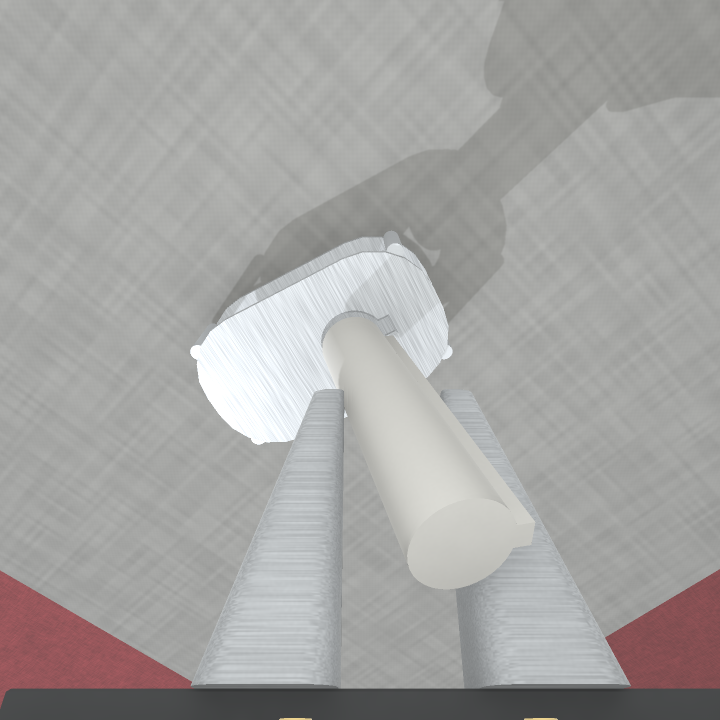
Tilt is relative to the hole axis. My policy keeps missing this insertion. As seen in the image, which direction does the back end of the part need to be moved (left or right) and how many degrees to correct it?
Left, 13 degrees
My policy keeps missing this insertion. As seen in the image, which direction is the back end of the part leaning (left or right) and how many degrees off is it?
Right, 13 degrees
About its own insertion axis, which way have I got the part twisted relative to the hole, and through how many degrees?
Clockwise, through 28 degrees.
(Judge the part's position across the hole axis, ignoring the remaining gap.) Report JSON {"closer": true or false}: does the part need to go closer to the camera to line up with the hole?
{"closer": false}
